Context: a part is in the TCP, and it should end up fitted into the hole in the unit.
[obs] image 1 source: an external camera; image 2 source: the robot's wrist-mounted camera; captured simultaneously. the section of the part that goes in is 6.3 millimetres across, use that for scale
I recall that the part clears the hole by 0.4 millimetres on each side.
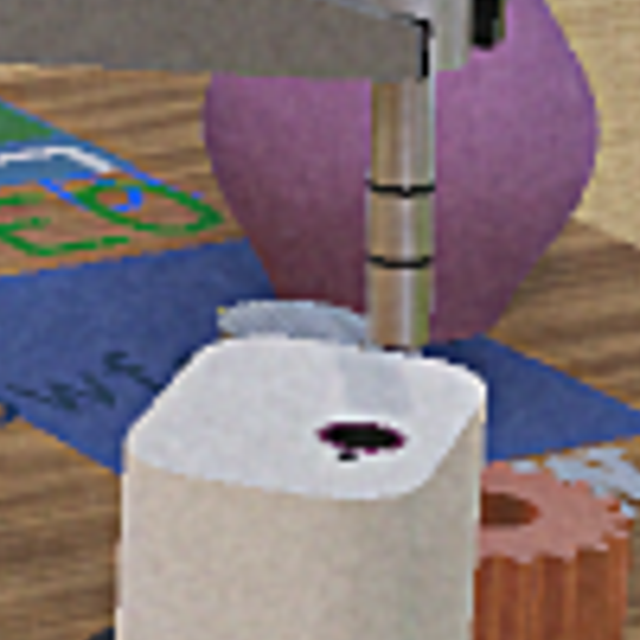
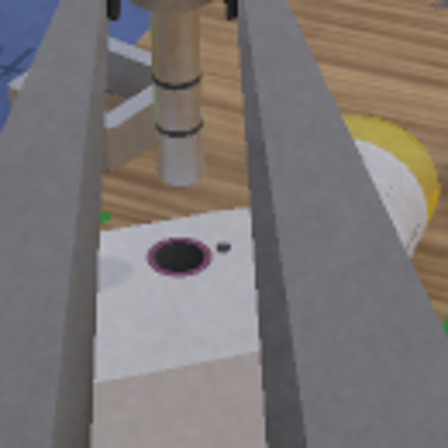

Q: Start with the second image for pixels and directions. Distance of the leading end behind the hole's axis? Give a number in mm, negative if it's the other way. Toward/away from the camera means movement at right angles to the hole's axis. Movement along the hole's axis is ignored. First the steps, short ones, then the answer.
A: The second image: leading end at (181, 177), hole at (179, 257)
The first image: leading end at (397, 346), hole at (361, 437)
Let g be the gap along the axis, d the offset away from the second image's camera, and s the offset to the right in the second image
s ≈ 0.4 mm
In the second image it looks 10.8 mm out along the axis: 0.8 g + 0.6 d = 10.8
In the first image it looks 3.0 mm across the axis (right is positive): 0.88 d - 0.47 s = 3.0
Solving: g = 10.8 mm, d = 3.6 mm
Final answer: 3.6

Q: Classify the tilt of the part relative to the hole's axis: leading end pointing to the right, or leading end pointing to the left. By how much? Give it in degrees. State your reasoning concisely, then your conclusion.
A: Leading end at (181, 177)
20 mm back along its center line: (176, 54)
If it were straight, that would be at (179, 49)
The difference has a component of 3.9 px to the left
At about 7.76 px/mm, that's 3.9 / 7.76 = 0.5 mm
Its rear end leans asin(0.5 / 20) = 1° that way, so its leading end points to the right
Final answer: Right, 1°

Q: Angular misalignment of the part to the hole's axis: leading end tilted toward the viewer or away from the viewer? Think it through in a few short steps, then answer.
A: Leading end at (181, 177)
20 mm back along its center line: (176, 54)
If it were straight, that would be at (179, 49)
The difference has a component of 4.1 px toward the viewer
At about 3.81 px/mm, that's 4.1 / 3.81 = 1.1 mm
Its rear end leans asin(1.1 / 20) = 3° that way, so its leading end points away from the viewer
Final answer: Away
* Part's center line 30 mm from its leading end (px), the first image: (404, 58)
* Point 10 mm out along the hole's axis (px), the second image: (178, 197)
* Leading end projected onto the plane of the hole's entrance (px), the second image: (182, 241)
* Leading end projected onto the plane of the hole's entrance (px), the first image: (391, 446)

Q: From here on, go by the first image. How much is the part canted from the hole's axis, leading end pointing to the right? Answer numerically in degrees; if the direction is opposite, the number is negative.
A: 2

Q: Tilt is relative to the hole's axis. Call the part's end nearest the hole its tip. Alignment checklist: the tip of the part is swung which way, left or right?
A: right

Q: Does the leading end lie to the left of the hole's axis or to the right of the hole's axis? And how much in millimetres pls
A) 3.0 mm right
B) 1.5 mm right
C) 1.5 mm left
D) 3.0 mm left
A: A

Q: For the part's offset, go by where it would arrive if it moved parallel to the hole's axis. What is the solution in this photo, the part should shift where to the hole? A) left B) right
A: A
